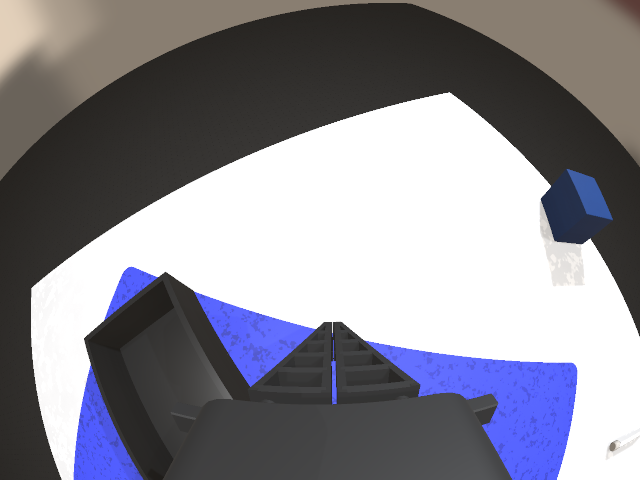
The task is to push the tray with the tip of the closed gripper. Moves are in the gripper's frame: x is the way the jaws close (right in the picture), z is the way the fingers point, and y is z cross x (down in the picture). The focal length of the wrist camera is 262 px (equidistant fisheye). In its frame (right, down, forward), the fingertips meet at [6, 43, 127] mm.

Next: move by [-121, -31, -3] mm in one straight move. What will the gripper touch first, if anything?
Nothing

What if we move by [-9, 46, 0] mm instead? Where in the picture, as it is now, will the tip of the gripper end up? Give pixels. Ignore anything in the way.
[318, 392]

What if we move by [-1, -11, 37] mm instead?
[329, 281]
